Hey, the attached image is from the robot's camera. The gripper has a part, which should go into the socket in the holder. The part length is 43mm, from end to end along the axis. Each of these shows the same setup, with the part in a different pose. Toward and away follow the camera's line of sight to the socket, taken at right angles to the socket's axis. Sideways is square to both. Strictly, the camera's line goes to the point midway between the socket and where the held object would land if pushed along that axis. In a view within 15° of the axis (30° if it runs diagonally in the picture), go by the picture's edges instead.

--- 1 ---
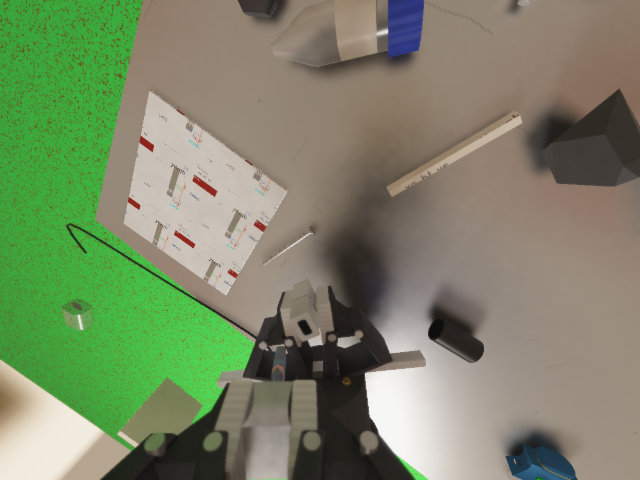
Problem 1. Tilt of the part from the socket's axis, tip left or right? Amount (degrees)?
0°
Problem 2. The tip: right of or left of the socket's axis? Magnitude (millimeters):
left, 10 mm
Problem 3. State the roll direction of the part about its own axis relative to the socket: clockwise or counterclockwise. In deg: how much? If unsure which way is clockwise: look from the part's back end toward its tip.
clockwise, 25°
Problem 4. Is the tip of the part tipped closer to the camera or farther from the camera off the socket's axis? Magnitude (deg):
farther, 6°
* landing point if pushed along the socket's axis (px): (283, 335)
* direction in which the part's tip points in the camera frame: [-0.02, -0.26, 0.96]

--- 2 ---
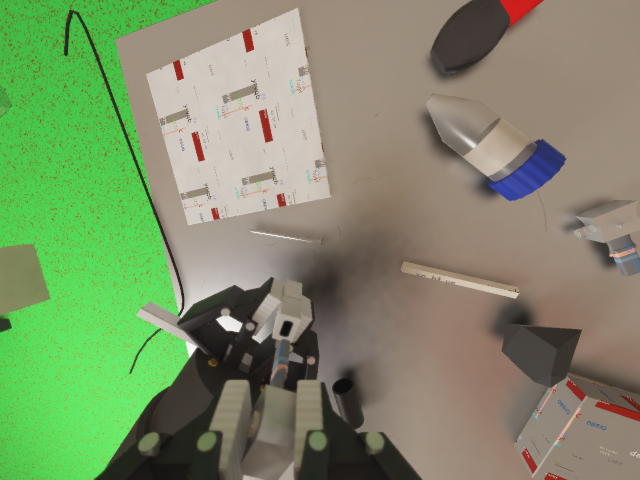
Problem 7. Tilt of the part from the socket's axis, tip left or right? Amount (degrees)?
0°
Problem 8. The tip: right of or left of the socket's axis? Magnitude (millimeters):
0 mm
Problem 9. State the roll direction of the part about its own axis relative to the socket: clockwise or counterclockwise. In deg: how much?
clockwise, 5°
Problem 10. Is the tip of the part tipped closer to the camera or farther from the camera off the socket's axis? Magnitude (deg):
closer, 6°
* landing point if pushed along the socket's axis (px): (284, 332)
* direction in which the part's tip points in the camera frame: [0.01, -0.44, 0.90]

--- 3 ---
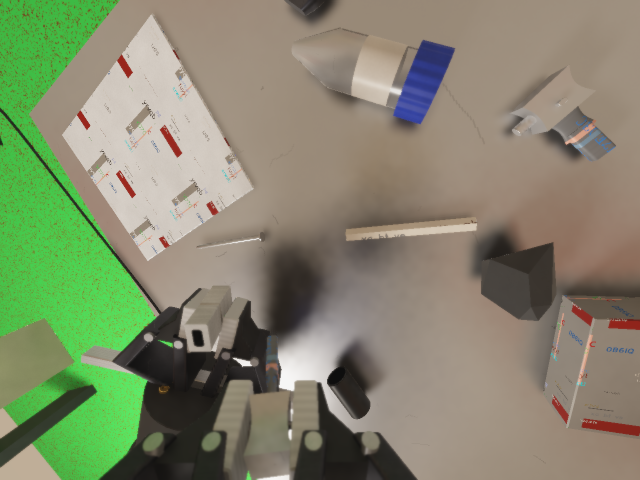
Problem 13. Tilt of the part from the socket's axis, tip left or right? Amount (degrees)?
left, 10°
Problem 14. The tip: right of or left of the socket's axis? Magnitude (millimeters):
right, 31 mm
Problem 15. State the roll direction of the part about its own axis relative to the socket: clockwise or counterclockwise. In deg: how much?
0°
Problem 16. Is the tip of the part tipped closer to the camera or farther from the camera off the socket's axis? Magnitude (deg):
closer, 9°
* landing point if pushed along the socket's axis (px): (273, 337)
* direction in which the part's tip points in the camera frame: [-0.11, -0.55, 0.83]

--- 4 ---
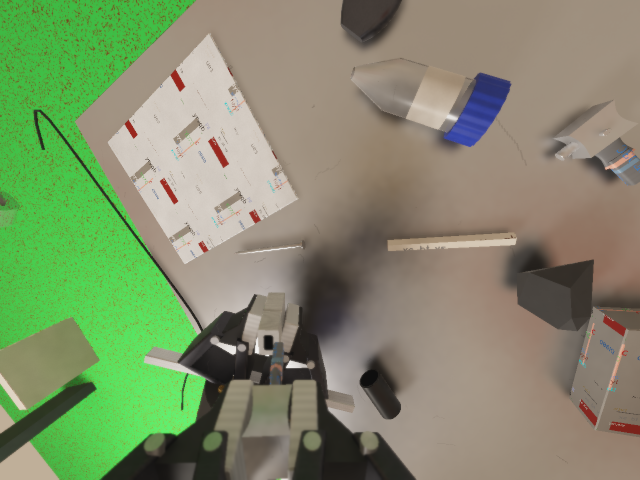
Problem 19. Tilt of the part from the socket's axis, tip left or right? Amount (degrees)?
left, 2°
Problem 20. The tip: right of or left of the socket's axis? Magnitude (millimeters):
right, 5 mm
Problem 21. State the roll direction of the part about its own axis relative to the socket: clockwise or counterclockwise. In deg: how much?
counterclockwise, 1°
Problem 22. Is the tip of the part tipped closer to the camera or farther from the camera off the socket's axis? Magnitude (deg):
0°
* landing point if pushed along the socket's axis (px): (280, 336)
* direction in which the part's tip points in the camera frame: [-0.05, -0.36, 0.93]

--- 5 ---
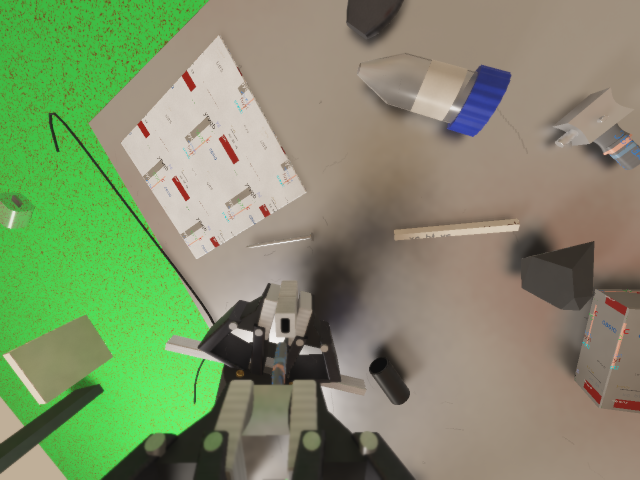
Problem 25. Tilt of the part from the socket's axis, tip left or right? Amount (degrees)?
0°
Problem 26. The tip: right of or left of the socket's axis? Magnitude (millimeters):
0 mm
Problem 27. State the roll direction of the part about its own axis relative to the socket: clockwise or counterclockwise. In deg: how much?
0°
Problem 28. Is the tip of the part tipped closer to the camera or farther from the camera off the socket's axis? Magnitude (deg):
0°
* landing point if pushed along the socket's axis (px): (285, 325)
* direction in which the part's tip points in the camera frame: [-0.01, -0.36, 0.93]

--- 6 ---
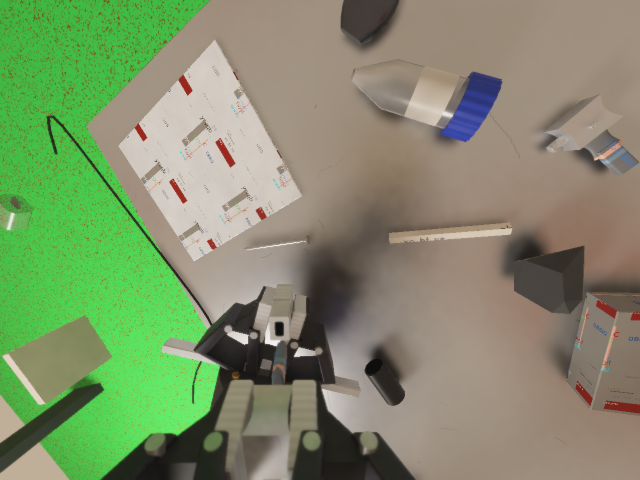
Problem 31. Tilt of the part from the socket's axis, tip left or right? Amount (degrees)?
0°
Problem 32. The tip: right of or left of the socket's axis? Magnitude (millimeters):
right, 3 mm
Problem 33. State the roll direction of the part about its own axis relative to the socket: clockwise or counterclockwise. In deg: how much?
0°
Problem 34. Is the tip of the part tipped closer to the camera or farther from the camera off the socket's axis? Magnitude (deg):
0°
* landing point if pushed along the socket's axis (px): (285, 324)
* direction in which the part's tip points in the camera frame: [-0.01, -0.36, 0.93]
